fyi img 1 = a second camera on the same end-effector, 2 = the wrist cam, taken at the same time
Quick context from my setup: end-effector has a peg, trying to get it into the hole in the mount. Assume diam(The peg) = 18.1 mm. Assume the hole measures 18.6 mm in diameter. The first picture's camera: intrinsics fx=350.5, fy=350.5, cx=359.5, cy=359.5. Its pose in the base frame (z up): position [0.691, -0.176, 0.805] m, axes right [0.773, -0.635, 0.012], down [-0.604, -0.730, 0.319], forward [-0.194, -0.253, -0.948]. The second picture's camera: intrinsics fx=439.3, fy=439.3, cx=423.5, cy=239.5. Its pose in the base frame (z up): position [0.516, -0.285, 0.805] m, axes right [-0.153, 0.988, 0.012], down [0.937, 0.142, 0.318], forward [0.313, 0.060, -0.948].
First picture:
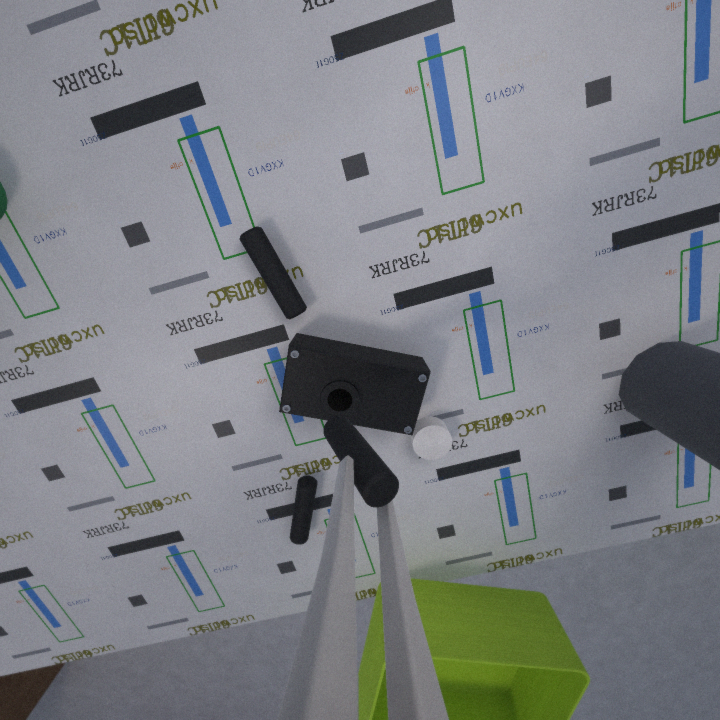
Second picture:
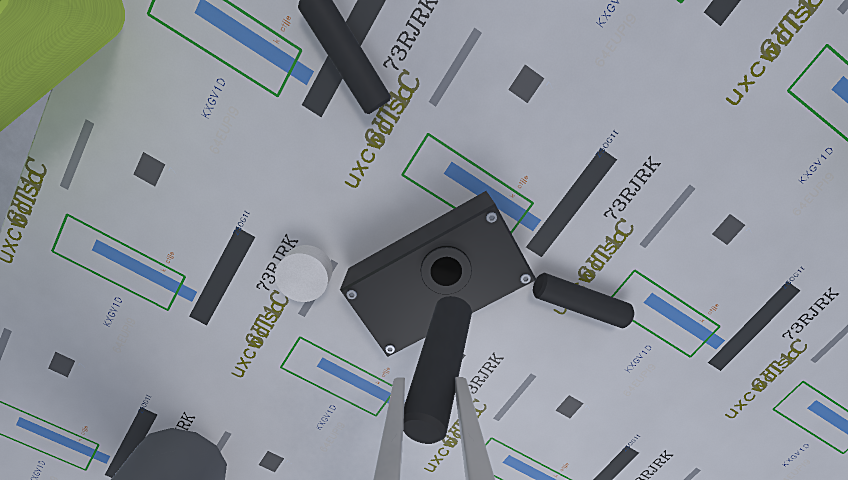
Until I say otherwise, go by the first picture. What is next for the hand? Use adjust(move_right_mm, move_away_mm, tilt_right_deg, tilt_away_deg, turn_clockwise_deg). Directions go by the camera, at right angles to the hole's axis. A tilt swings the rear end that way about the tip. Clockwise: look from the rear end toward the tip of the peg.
adjust(0.4, 1.6, -21, 5, 0)
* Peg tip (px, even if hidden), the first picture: (336,427)
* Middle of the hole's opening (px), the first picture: (339,400)
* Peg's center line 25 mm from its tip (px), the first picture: (350,447)
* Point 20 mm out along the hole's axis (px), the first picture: (338,412)
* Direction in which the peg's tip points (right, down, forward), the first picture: [-0.37, -0.26, 0.89]
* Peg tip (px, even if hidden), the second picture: (454,307)
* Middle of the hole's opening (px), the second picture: (446,271)
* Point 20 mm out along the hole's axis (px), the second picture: (448,285)
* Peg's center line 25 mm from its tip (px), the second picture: (444,345)
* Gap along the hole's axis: 43.5 mm
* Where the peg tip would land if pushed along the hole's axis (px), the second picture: (448,273)
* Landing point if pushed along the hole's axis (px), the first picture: (339,398)
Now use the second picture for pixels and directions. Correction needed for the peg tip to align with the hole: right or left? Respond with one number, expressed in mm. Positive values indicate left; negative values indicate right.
1.1
